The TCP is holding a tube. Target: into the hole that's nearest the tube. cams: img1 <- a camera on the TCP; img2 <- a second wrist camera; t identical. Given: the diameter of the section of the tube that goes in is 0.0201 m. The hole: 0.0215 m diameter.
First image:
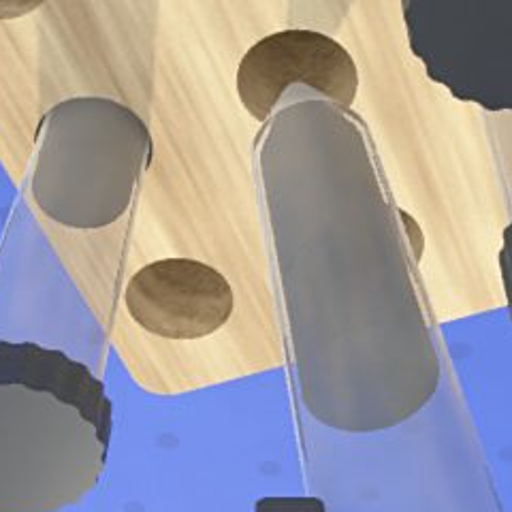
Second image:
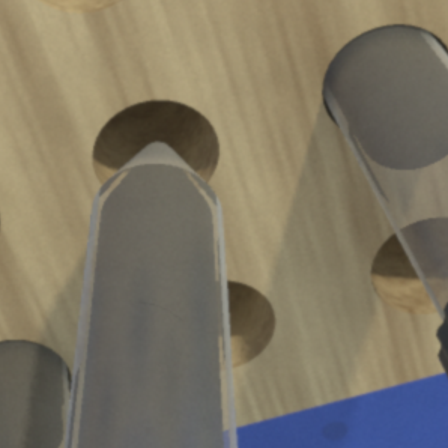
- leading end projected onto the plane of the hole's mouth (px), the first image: [297, 88]
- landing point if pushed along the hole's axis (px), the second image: [156, 148]
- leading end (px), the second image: [157, 154]

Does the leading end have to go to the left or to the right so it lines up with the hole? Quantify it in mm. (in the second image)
0 mm
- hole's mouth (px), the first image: [297, 82]
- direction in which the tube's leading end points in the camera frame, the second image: [0.14, -0.48, 0.87]
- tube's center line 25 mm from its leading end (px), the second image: [155, 246]
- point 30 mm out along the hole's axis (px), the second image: [181, 263]

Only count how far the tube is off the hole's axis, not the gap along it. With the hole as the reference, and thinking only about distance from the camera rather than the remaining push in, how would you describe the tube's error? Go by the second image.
Closer to the camera than the target
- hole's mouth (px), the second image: [155, 155]
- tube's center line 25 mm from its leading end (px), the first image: [318, 178]
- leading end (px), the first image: [297, 94]
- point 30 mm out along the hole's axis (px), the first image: [297, 188]

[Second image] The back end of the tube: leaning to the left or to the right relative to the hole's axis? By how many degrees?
8° left

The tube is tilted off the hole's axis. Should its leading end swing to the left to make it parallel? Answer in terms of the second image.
yes
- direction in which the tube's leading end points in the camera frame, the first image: [-0.14, -0.45, 0.89]
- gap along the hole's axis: 2 mm

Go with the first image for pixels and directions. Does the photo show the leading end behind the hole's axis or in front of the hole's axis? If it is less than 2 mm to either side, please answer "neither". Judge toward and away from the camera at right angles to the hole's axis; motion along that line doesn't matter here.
neither
